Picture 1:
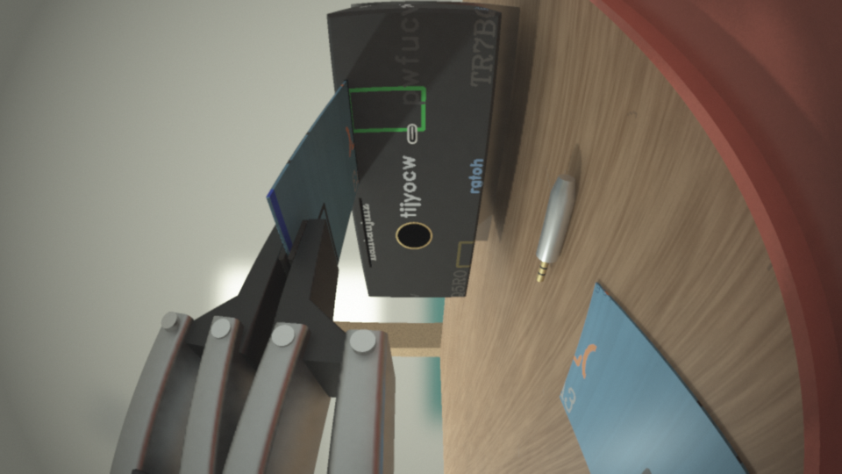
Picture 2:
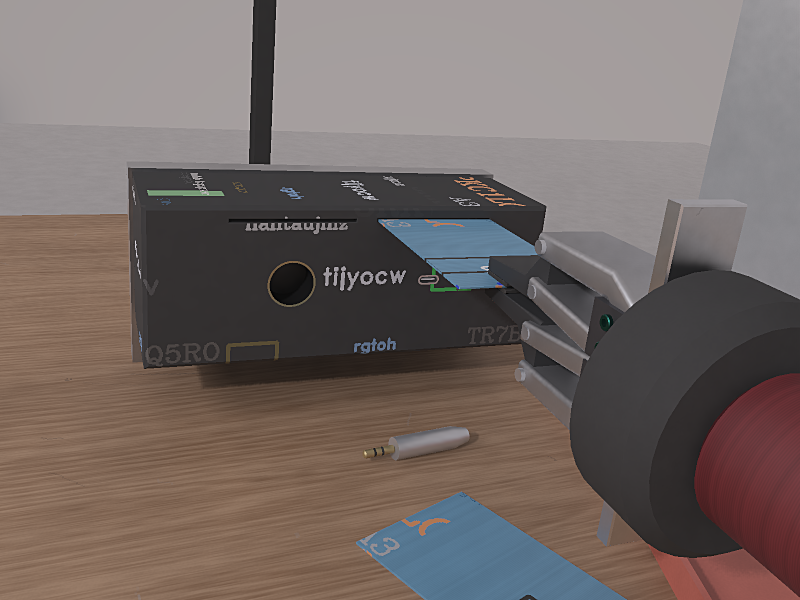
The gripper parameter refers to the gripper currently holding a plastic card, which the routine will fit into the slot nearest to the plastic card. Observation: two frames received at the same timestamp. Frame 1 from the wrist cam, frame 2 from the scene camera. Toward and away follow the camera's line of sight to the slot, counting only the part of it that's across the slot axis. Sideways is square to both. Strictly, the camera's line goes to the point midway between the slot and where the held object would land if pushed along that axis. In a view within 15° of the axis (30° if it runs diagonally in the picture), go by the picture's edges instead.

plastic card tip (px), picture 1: (351, 135)
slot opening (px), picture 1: (352, 135)
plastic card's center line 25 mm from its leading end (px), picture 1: (341, 162)
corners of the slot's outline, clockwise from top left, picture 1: (344, 82), (347, 81), (359, 182), (356, 182)
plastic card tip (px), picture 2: (435, 220)
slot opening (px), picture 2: (435, 220)
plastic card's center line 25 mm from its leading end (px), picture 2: (458, 236)
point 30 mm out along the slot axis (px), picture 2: (462, 239)
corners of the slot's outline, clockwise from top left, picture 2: (379, 218), (488, 218), (487, 221), (379, 222)
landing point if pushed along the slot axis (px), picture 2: (435, 220)
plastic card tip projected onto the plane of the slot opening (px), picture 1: (352, 135)

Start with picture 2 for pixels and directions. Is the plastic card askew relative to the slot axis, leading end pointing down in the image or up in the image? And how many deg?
0°

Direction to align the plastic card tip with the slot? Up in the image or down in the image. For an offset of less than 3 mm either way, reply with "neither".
neither

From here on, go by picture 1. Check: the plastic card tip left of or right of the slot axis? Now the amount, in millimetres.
0 mm
